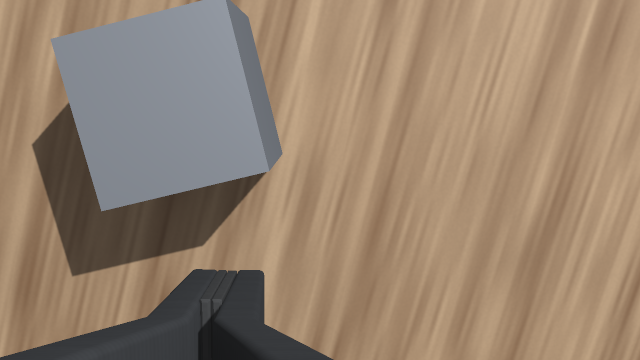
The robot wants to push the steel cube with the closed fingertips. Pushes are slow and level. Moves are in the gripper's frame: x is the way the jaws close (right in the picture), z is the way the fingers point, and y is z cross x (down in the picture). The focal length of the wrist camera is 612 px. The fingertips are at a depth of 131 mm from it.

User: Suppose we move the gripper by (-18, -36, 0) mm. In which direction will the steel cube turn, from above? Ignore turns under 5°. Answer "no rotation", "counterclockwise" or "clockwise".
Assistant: clockwise
